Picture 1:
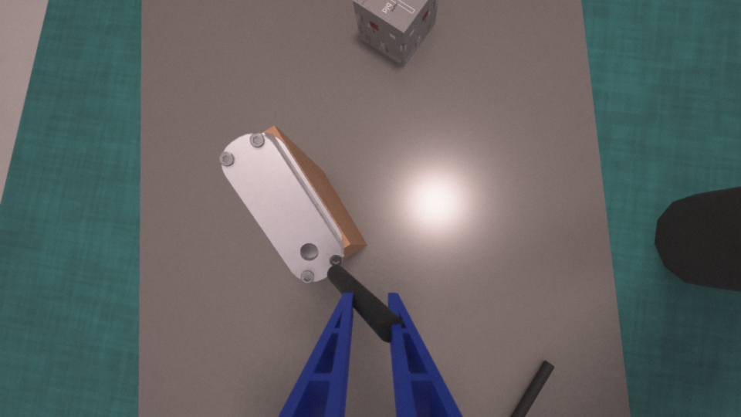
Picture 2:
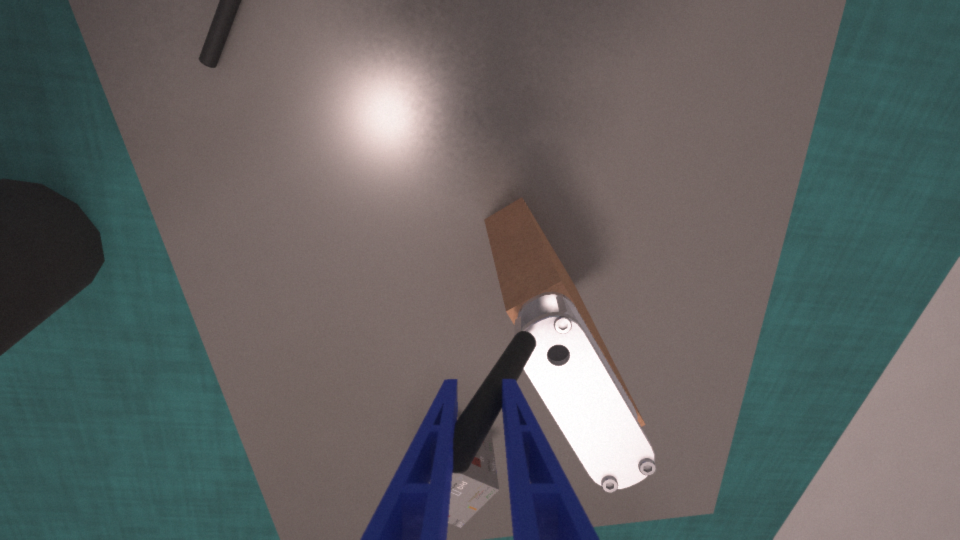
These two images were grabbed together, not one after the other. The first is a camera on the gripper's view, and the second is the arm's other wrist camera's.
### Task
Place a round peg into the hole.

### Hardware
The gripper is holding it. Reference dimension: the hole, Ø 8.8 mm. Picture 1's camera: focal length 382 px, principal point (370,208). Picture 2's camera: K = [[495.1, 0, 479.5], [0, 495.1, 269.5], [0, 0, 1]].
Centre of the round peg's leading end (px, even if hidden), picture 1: (335,273)
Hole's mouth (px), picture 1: (309,252)
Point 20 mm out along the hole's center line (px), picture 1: (305,265)
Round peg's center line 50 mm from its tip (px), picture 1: (371,309)
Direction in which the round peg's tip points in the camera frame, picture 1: [-0.33, -0.09, 0.94]
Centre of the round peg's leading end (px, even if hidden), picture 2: (525,341)
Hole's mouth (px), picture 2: (558,355)
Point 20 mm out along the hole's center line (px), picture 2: (562,378)
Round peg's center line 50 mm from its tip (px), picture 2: (478,417)
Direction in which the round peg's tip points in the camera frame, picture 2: [0.33, -0.28, 0.90]
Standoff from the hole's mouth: 8 mm
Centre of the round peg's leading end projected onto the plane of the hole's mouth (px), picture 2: (525,333)
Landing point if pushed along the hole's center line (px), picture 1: (335,267)

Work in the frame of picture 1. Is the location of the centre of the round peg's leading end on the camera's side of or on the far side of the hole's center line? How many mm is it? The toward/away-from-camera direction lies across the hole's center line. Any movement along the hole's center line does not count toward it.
Far side, 6 mm

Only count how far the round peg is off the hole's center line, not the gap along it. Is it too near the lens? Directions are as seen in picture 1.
No

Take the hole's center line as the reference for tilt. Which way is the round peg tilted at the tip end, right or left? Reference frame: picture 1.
Left

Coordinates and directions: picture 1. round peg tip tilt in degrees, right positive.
-14

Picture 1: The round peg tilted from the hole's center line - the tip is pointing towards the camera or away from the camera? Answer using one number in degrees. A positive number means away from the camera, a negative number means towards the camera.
7

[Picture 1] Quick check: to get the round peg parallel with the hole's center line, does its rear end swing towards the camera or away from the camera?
Away

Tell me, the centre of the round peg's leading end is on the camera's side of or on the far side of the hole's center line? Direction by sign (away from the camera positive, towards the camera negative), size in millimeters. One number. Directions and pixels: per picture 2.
-10
